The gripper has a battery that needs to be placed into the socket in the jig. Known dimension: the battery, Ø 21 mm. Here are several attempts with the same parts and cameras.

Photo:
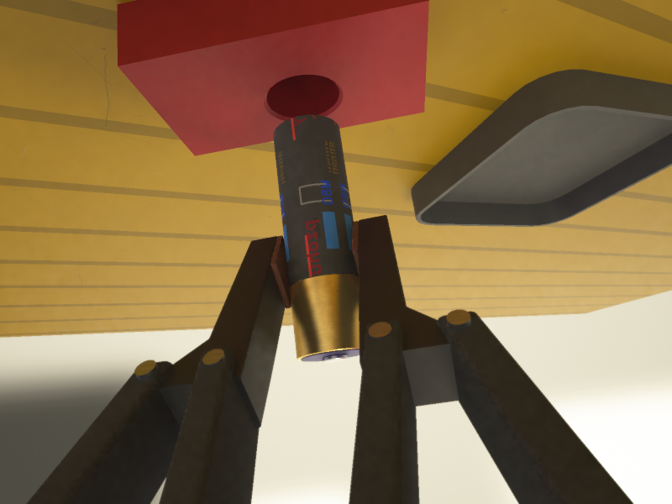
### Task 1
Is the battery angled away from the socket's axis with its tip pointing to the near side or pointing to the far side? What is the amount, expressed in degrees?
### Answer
0 degrees
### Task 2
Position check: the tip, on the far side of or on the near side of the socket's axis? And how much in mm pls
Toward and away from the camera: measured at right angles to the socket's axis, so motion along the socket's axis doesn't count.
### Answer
0 mm
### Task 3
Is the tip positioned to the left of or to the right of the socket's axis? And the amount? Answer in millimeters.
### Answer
0 mm
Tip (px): (306, 132)

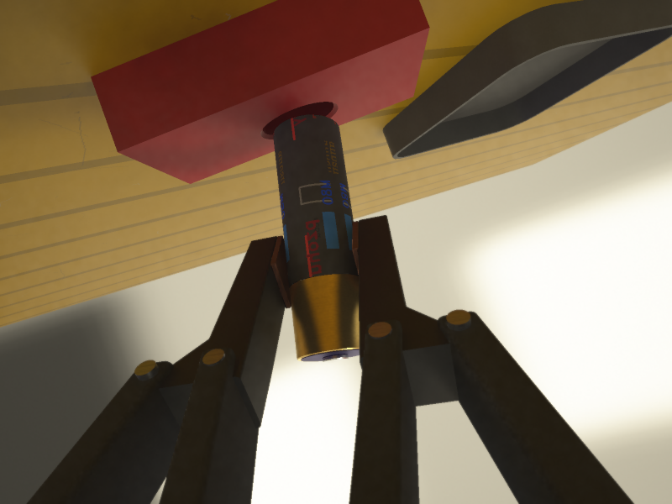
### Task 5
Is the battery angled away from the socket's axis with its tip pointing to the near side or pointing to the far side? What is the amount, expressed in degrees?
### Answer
Far side, 16 degrees
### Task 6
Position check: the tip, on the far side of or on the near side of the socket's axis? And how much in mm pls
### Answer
Far side, 2 mm
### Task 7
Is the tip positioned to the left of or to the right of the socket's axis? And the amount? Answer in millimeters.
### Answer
Right, 1 mm
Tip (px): (306, 132)

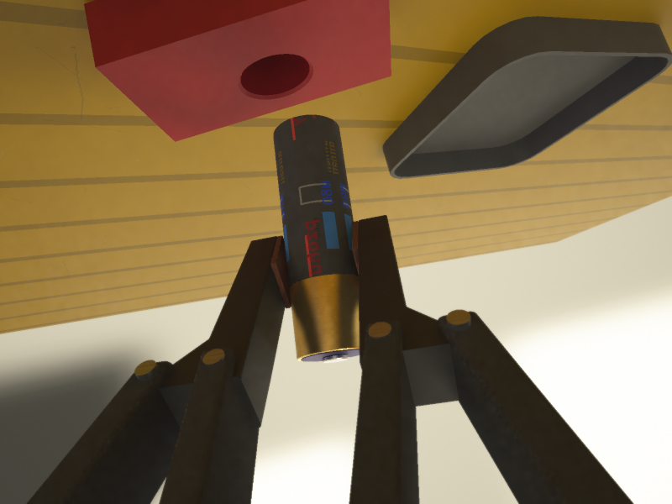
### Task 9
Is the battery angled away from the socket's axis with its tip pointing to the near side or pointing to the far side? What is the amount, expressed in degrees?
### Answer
Far side, 6 degrees
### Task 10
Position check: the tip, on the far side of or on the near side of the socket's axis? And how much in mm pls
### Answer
Near side, 5 mm
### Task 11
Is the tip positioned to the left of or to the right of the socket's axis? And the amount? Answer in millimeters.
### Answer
Right, 5 mm
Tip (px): (306, 132)

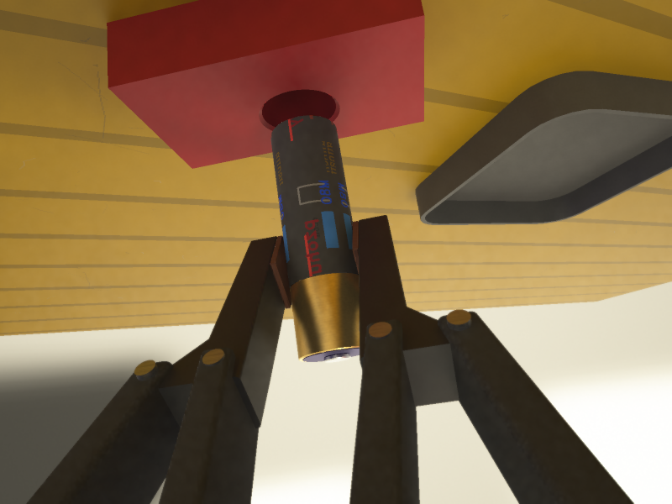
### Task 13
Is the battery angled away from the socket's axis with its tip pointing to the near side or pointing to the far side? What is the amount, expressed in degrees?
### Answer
Far side, 2 degrees
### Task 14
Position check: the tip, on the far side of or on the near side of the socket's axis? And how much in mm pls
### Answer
Far side, 2 mm
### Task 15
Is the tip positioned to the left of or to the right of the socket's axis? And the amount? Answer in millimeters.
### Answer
0 mm
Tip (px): (303, 133)

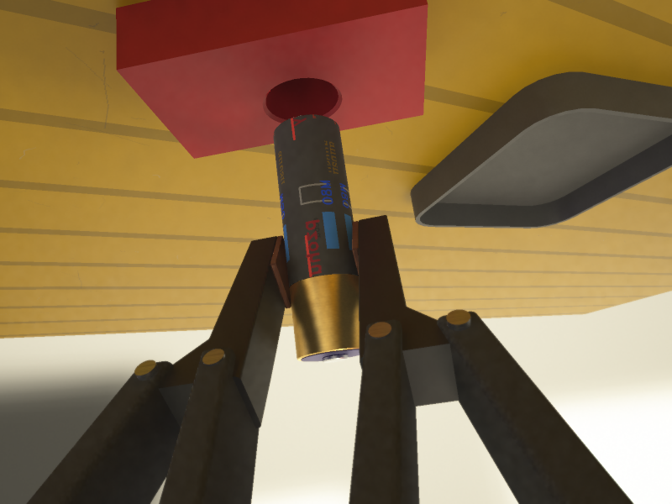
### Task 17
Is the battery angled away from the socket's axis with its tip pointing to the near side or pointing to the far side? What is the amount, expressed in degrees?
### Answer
0 degrees
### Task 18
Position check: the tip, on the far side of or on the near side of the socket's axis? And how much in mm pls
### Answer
0 mm
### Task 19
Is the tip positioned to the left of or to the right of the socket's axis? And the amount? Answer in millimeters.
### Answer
0 mm
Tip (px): (306, 132)

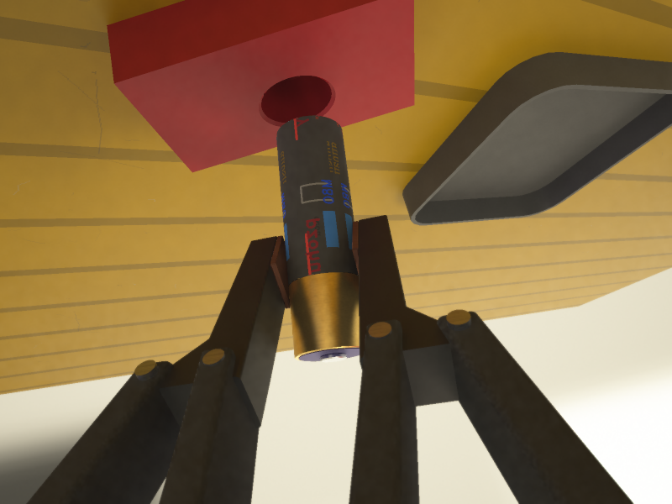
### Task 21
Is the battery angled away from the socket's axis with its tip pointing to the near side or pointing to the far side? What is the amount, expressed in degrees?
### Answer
0 degrees
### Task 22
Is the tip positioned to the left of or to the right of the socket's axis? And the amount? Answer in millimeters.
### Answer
Right, 1 mm
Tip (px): (309, 134)

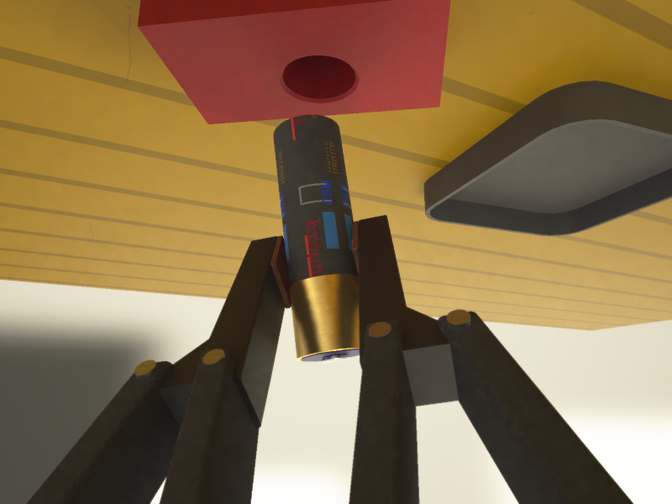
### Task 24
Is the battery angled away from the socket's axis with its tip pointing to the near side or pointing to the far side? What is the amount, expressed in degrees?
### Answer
Far side, 2 degrees
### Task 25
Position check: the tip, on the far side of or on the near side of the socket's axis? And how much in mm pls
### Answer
Far side, 1 mm
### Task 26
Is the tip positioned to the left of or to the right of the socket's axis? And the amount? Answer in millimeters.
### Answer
Left, 4 mm
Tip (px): (306, 132)

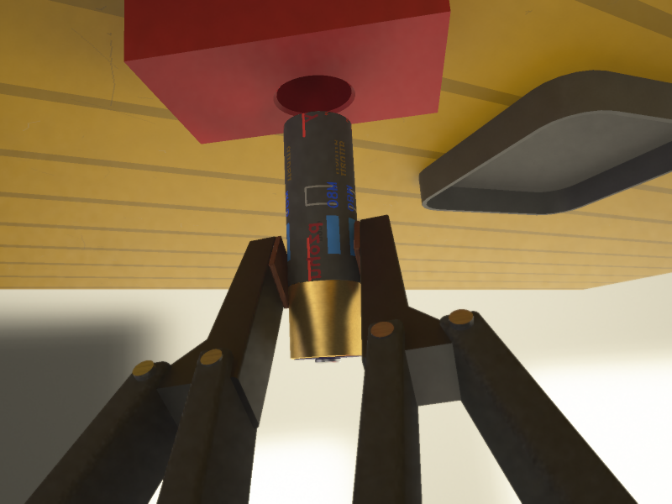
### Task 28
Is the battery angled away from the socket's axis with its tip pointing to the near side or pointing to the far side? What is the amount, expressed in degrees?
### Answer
0 degrees
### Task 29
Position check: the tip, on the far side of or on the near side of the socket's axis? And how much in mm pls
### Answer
0 mm
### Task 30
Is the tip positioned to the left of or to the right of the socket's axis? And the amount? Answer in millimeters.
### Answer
0 mm
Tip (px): (317, 126)
